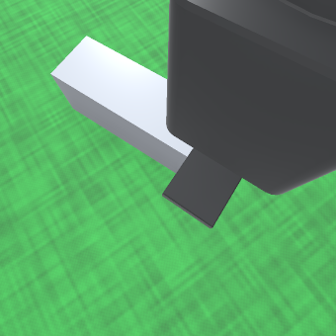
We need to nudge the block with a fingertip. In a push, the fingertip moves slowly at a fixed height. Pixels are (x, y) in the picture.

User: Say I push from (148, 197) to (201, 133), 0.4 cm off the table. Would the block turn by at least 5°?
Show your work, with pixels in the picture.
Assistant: In the picture, it goes mostly up.
The center of mass is at (135, 108). Projected to the push's height, it's at (138, 120).
The push's line passes right of the center of mass.
Pushing up, right of the center of mass, turns it counterclockwise.
Answer: Yes.
